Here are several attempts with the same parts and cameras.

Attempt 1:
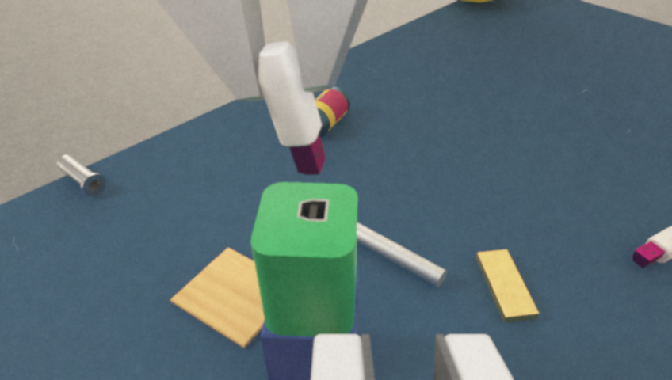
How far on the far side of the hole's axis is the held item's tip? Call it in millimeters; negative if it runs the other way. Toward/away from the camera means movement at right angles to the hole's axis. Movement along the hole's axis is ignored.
1.5
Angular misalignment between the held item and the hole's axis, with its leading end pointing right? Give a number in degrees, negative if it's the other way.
11
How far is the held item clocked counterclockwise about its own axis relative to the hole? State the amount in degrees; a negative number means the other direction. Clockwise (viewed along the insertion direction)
-9
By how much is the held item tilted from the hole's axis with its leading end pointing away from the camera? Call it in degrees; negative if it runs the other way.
-2
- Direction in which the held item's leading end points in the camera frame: [0.21, 0.75, 0.63]

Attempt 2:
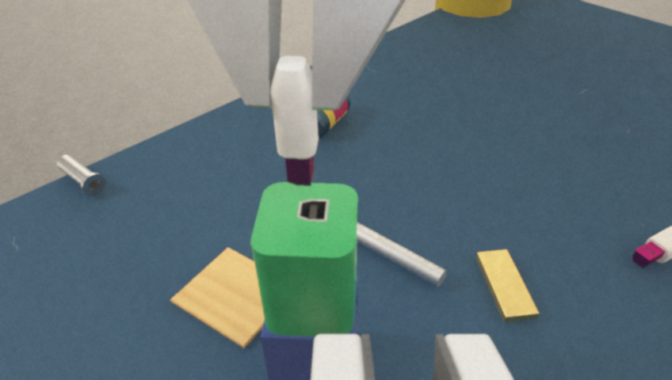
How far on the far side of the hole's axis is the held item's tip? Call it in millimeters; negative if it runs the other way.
1.2
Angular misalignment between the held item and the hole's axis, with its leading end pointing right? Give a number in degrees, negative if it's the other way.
0
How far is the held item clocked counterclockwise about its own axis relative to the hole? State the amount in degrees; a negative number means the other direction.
-1
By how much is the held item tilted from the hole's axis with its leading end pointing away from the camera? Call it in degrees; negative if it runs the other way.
2
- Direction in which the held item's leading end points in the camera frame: [0.01, 0.73, 0.68]

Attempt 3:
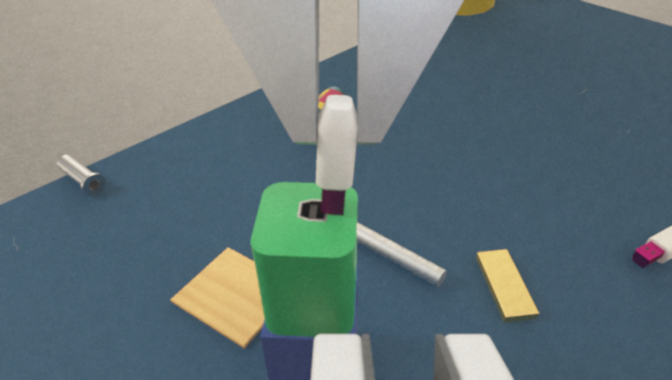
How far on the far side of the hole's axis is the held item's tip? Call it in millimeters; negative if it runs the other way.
0.6
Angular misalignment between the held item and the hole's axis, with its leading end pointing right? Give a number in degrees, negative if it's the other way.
-4
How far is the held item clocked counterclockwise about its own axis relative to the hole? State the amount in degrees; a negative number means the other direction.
2
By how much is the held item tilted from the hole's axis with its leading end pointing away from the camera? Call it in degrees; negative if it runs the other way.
0
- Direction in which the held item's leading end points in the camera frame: [-0.05, 0.75, 0.65]

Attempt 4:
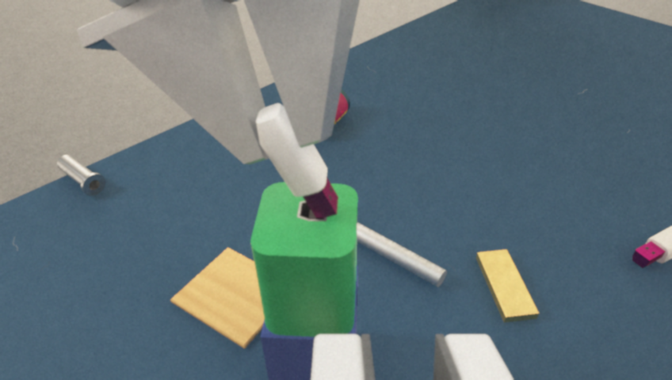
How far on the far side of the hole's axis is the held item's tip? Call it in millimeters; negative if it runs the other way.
-1.5
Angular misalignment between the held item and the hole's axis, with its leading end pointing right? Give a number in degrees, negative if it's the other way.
23
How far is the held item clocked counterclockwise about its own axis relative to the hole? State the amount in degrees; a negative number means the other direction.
0
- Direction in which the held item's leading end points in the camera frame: [0.40, 0.69, 0.60]

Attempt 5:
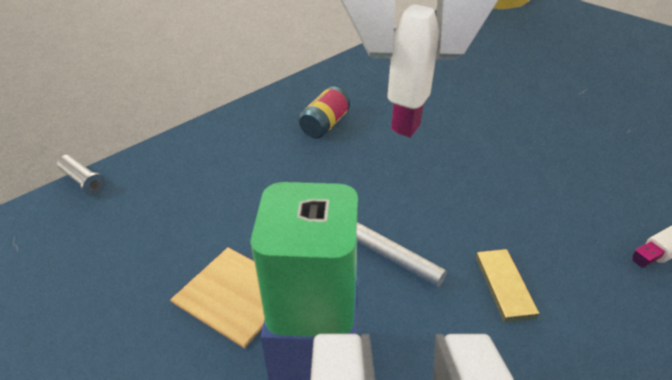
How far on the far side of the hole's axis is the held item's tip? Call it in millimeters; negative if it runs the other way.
18.0
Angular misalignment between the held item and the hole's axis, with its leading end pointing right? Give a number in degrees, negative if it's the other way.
-1
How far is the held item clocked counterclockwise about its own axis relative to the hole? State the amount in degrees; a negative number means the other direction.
-25
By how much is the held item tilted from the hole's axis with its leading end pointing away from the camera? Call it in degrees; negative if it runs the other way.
3
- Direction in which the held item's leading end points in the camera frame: [-0.01, 0.72, 0.69]

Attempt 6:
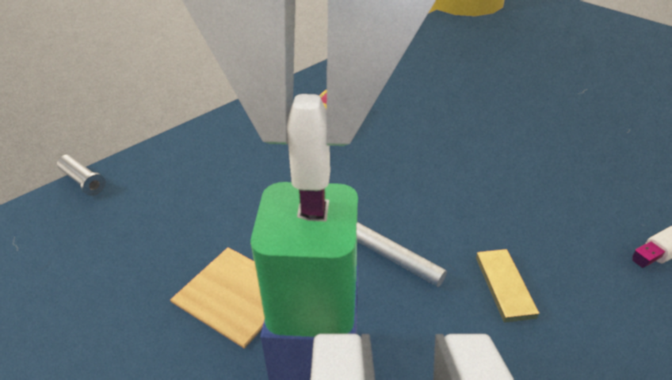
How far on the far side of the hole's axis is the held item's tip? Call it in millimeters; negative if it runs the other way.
0.0
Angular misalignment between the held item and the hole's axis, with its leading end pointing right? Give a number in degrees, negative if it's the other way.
0
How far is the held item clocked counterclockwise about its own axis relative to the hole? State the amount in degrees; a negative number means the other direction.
0
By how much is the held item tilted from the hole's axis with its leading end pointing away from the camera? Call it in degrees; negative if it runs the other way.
0
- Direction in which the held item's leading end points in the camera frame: [0.01, 0.76, 0.66]

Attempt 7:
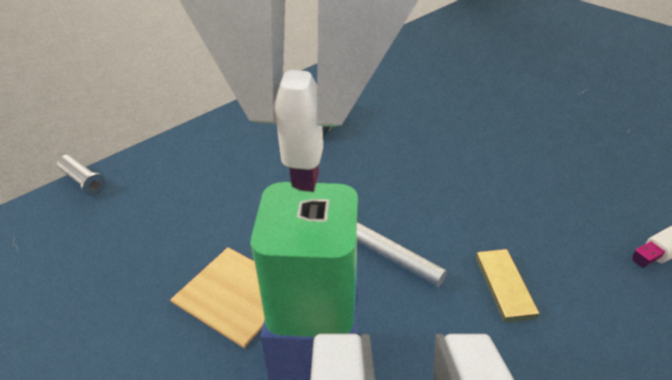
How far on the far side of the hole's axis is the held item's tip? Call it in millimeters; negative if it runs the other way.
1.0
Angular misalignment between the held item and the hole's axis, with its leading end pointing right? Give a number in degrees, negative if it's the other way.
1
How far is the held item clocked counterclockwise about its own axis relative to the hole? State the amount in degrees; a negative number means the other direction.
-5
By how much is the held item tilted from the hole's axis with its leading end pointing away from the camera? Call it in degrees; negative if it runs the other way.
9
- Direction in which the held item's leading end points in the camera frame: [0.01, 0.65, 0.76]

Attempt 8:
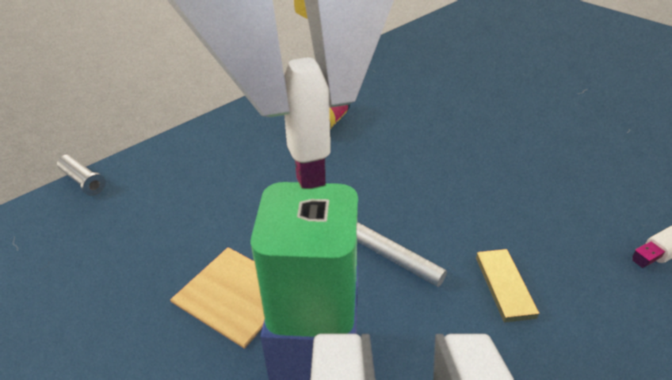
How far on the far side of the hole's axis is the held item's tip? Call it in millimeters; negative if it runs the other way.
0.1
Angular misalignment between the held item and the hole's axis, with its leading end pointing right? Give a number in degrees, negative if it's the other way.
0
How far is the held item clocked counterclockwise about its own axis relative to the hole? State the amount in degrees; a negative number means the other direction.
23
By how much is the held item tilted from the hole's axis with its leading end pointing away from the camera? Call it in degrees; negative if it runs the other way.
0
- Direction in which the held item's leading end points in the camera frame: [0.01, 0.76, 0.66]
